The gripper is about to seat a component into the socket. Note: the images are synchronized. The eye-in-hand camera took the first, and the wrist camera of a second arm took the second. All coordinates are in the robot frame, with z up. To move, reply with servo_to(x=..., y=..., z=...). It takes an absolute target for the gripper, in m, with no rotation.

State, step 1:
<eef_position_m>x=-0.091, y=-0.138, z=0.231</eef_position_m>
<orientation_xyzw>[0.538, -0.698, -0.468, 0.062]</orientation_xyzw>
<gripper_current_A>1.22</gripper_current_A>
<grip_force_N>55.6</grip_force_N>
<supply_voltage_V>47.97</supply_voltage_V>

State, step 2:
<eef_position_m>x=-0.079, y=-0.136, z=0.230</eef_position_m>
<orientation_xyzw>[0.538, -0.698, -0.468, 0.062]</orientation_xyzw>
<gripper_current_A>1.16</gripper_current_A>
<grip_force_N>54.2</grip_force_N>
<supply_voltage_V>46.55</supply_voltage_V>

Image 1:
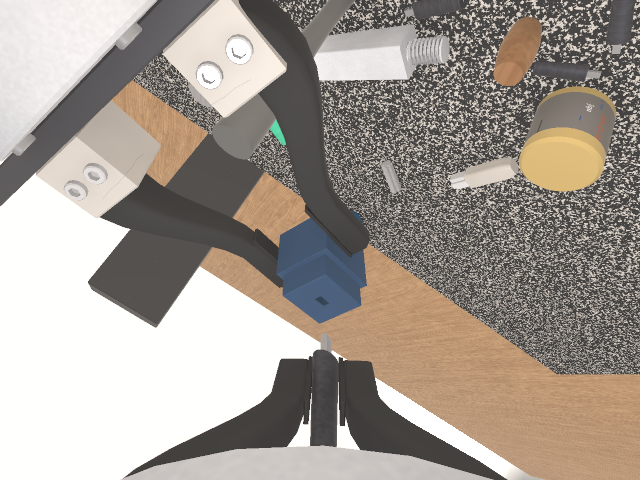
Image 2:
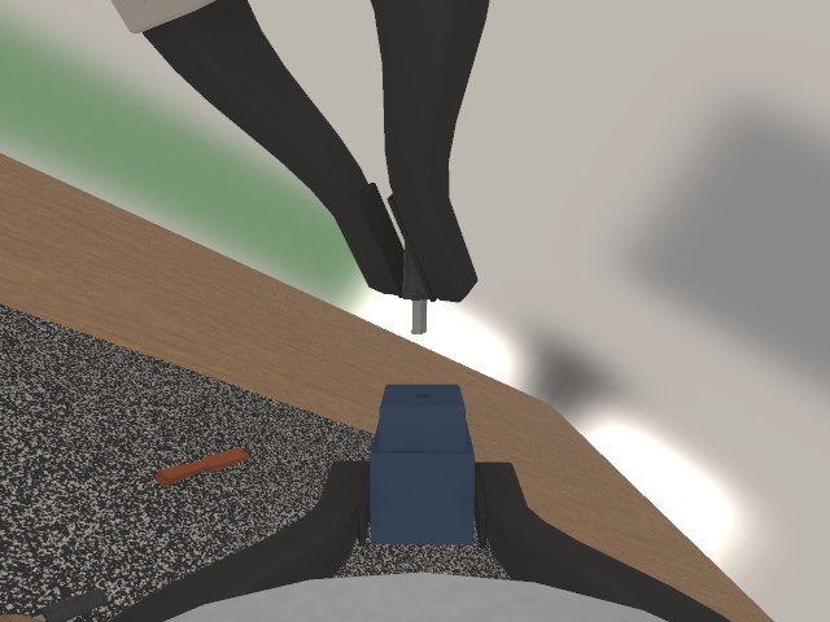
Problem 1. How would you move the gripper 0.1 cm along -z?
servo_to(x=-0.079, y=-0.136, z=0.229)
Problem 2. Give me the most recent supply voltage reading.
46.55 V
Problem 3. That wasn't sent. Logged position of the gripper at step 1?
x=-0.091, y=-0.138, z=0.231
